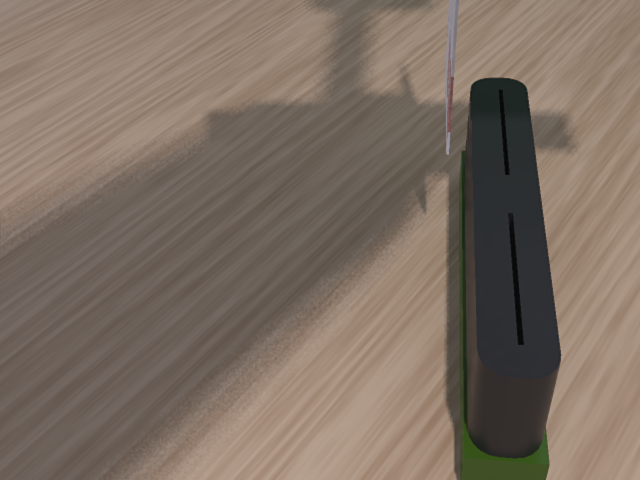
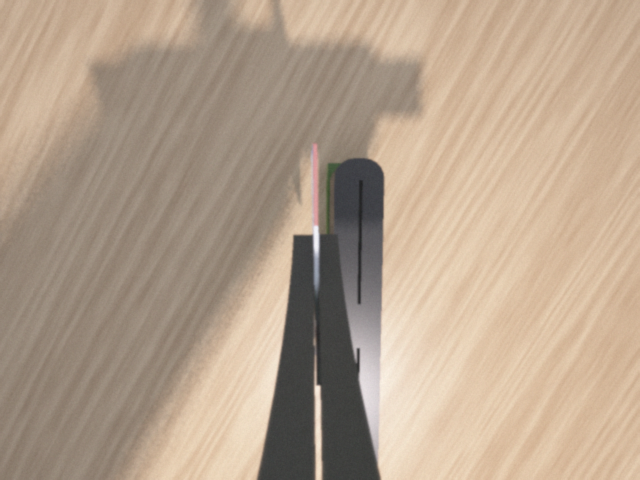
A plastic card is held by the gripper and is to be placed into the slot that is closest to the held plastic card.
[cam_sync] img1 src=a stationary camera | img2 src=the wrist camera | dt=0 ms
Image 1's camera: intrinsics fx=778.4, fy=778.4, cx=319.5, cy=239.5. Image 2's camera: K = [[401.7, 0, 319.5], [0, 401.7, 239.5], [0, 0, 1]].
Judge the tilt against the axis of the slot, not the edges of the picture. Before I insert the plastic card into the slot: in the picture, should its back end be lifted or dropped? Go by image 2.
Lifted
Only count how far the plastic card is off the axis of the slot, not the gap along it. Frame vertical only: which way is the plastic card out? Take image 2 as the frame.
Toward the top
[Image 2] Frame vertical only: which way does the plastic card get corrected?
Toward the bottom
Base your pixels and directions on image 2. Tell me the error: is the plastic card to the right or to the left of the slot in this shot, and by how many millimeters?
To the left, 20 millimeters
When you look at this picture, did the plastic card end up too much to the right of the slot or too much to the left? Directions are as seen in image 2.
left
